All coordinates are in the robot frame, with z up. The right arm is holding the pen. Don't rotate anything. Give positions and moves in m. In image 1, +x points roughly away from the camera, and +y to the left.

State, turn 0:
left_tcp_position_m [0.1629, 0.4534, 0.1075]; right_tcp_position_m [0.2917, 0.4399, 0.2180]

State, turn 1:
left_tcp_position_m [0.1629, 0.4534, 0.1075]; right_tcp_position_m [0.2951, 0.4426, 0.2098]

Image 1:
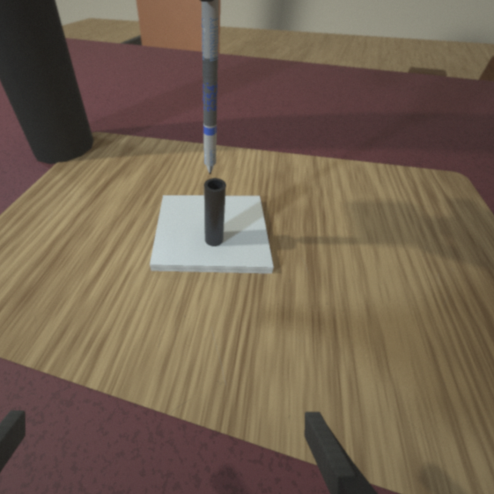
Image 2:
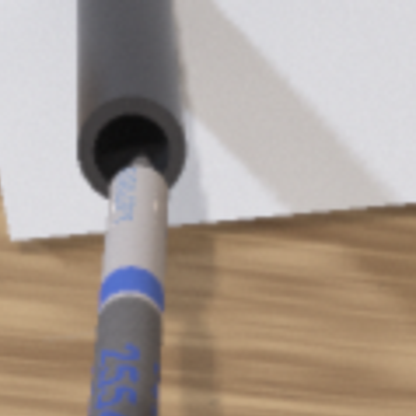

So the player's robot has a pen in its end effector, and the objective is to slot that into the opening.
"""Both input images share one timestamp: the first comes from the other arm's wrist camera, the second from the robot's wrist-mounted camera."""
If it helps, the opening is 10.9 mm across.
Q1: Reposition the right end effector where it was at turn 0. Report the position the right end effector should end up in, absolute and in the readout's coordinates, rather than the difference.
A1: [0.2917, 0.4399, 0.2180]
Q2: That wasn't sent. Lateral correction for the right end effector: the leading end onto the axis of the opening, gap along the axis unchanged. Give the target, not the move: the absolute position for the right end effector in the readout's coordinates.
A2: [0.2936, 0.4391, 0.2098]
